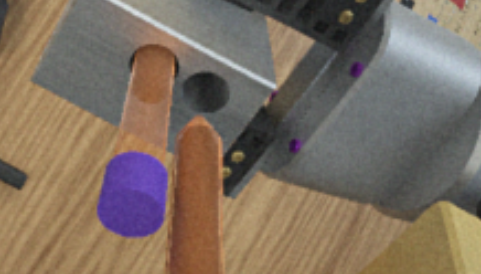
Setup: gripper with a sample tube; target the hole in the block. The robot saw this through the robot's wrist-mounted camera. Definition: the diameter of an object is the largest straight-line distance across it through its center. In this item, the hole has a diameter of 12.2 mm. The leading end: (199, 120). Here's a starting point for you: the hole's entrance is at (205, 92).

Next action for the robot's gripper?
Move the sample tube 1 mm to the right and 3 mm away from the viewer. Then guide it straight in.
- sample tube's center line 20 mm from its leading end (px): (197, 176)
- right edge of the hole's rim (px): (230, 93)
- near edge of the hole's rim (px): (206, 71)
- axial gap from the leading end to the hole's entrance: 16 mm
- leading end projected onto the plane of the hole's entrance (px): (200, 84)
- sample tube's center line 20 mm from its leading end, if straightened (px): (197, 176)
